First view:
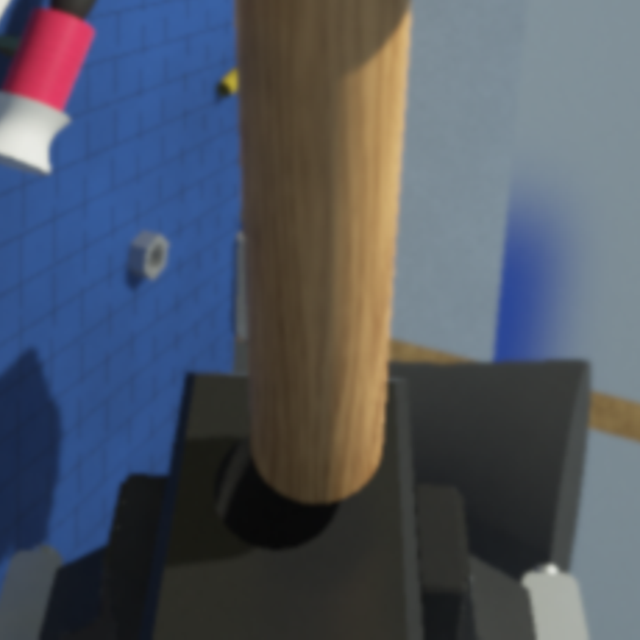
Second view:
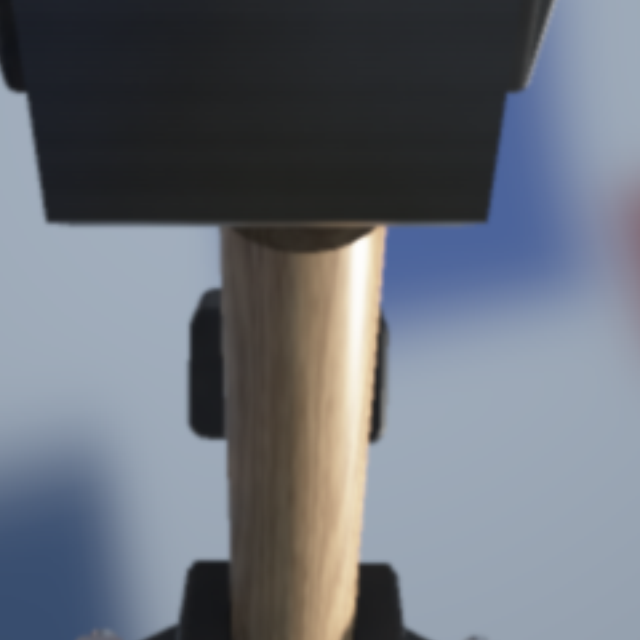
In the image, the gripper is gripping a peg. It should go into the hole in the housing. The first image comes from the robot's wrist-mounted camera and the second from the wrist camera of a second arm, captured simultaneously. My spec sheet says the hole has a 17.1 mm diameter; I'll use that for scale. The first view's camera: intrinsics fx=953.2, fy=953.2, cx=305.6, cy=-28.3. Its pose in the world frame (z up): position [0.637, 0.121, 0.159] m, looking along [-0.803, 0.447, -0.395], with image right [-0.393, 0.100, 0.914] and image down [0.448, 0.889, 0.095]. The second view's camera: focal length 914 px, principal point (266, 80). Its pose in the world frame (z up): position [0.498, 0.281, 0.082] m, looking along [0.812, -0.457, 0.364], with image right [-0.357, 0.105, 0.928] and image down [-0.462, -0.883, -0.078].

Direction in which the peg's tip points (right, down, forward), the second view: [0.00, -0.87, -0.49]
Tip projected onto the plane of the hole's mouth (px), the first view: (315, 485)
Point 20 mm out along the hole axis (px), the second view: (252, 275)
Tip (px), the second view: (302, 197)
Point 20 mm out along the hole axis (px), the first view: (276, 386)
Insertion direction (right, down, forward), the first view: [0.00, 0.87, 0.49]
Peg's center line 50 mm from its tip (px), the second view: (294, 515)
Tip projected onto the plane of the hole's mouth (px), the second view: (304, 115)
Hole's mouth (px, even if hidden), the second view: (251, 114)
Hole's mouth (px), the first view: (278, 485)
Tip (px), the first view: (316, 439)
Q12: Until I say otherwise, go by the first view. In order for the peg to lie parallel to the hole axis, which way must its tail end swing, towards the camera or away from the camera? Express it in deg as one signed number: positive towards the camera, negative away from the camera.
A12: 0
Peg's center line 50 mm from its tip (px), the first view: (320, 131)
